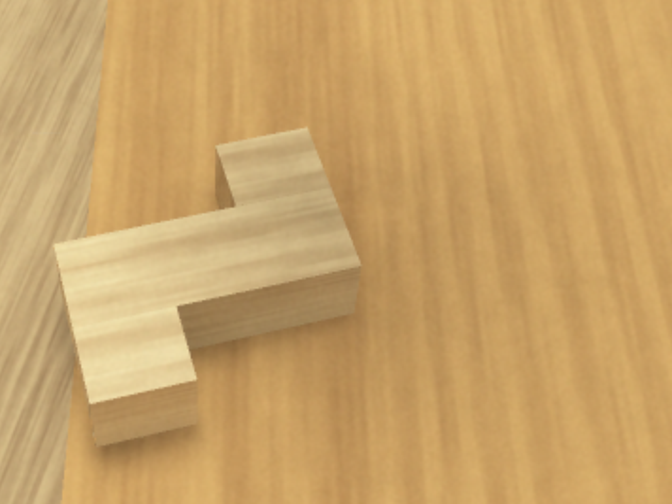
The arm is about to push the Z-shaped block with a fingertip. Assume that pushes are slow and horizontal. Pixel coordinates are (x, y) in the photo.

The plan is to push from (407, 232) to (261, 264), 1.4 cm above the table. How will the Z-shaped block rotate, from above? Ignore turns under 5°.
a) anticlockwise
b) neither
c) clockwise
b
